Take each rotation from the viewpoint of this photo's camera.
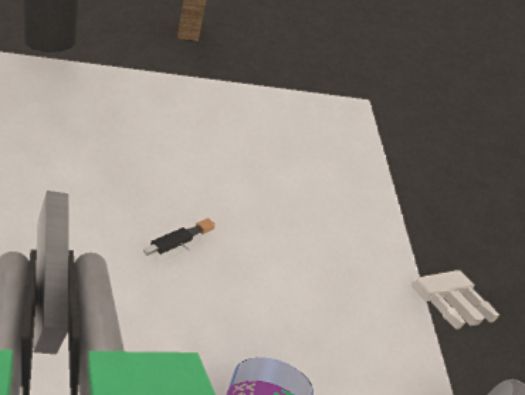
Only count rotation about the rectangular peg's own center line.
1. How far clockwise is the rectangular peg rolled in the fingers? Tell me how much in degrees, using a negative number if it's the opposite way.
+11
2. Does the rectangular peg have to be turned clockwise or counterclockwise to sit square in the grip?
Counterclockwise
